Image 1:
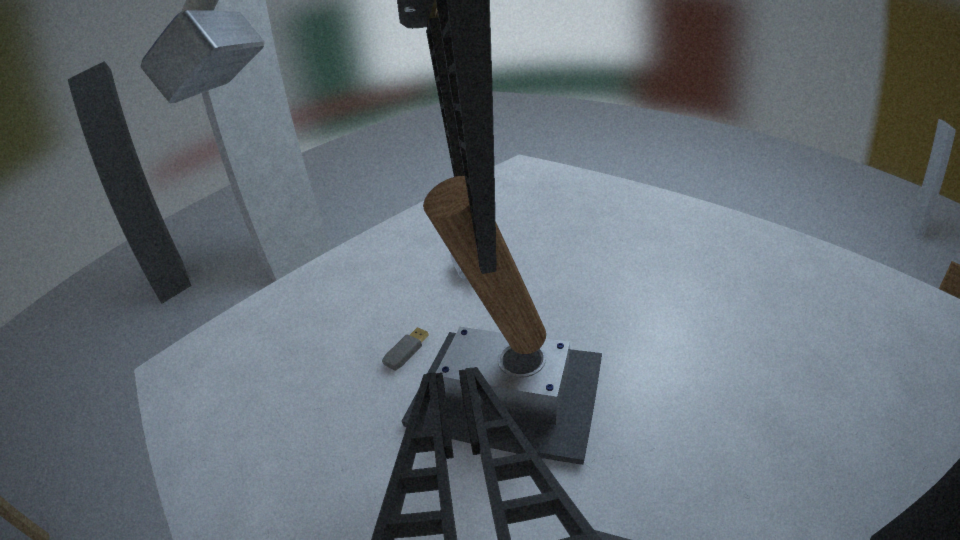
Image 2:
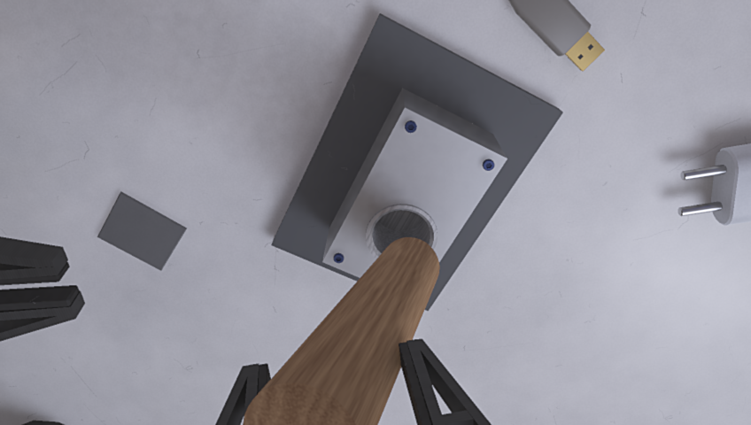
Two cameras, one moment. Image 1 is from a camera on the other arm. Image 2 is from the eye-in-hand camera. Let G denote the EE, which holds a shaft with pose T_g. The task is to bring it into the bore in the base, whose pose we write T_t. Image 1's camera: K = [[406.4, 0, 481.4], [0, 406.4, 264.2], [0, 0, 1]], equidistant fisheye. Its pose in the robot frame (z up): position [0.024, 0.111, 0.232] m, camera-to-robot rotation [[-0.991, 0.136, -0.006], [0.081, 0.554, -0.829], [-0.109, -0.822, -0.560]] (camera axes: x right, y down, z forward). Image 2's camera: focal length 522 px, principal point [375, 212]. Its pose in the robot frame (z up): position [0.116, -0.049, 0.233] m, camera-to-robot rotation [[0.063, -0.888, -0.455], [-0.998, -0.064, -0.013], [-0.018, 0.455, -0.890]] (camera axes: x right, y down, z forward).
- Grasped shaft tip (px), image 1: [527, 336]
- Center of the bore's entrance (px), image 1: [521, 357]
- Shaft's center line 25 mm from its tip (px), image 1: [516, 316]
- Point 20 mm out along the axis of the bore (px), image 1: [520, 335]
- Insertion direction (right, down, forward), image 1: [0.11, 0.82, 0.56]
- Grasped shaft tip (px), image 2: [409, 266]
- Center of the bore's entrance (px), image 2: [401, 237]
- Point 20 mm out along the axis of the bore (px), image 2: [402, 262]
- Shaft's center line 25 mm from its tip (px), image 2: [398, 285]
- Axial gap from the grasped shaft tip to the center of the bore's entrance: 14.8 mm
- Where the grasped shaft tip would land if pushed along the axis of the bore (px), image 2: [408, 247]
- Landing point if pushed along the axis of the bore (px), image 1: [528, 352]
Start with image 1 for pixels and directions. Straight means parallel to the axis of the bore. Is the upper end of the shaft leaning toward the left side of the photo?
Yes
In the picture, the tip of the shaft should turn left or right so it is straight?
left
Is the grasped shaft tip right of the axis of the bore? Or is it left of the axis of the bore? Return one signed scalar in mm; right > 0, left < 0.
4.3
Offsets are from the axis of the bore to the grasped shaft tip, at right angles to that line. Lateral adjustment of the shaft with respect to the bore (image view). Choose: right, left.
Left
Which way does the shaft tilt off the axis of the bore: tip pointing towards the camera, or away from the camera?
Away
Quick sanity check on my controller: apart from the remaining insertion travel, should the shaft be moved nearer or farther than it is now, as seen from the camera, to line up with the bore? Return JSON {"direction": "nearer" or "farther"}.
{"direction": "nearer"}
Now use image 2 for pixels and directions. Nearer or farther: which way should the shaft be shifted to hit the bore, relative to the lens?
Nearer
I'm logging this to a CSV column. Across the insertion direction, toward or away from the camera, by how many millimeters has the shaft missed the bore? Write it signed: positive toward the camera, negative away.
-5.2
